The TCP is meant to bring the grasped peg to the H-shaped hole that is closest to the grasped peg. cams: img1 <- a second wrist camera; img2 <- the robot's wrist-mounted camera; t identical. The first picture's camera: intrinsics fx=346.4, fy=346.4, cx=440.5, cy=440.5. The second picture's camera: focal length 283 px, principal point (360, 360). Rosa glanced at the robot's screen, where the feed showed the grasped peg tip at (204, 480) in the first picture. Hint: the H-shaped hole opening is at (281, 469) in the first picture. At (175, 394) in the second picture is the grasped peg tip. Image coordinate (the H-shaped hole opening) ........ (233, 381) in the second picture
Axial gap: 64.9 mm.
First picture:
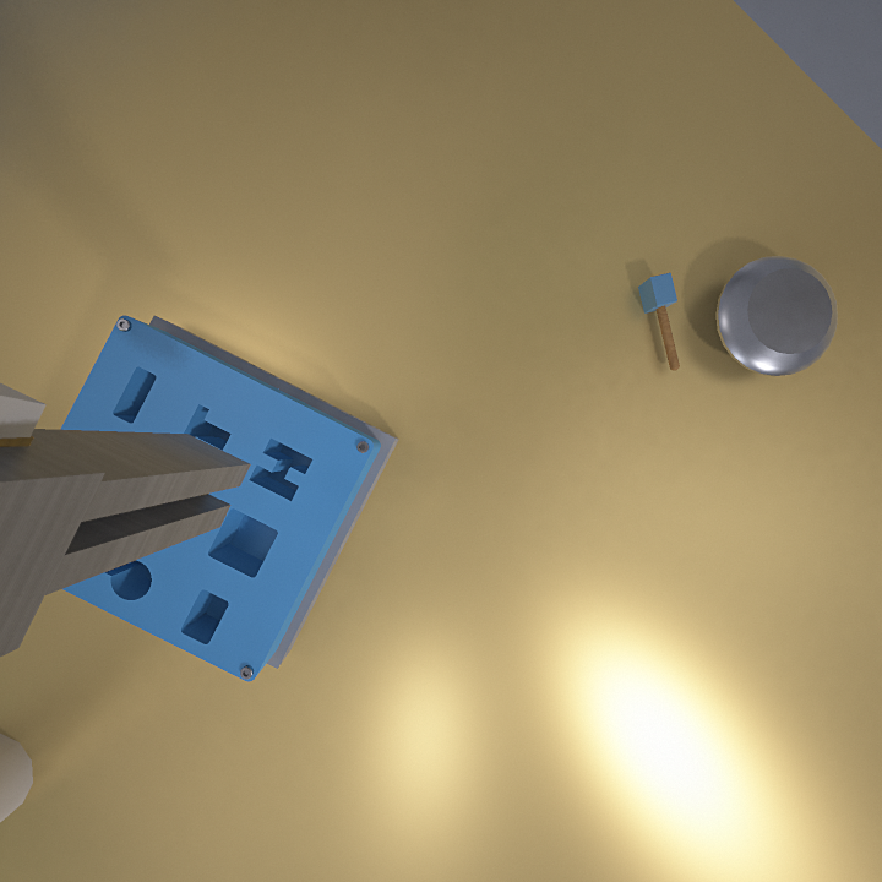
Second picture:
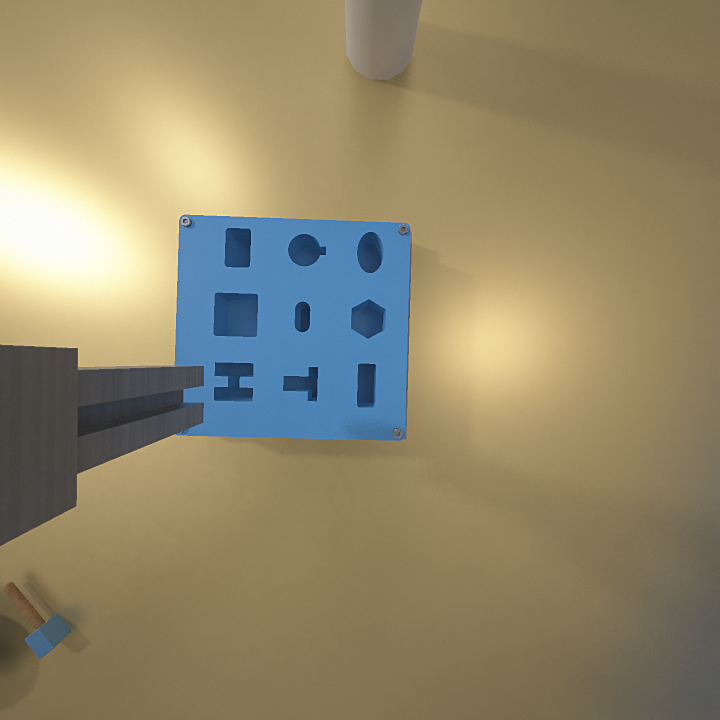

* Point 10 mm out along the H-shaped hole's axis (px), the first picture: (272, 471)
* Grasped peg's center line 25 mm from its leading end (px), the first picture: (149, 489)
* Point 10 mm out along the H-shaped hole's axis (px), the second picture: (227, 383)
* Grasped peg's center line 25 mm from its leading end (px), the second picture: (132, 401)
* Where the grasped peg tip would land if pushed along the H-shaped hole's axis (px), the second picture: (234, 383)
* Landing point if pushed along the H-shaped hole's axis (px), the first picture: (280, 467)
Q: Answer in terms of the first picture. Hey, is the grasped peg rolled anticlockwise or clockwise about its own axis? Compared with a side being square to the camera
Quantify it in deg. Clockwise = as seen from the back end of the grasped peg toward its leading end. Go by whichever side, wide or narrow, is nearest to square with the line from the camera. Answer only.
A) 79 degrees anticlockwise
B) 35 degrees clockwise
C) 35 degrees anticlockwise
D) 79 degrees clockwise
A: B
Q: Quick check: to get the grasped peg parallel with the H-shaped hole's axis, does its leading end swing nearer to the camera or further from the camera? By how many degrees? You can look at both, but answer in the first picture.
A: 0 degrees
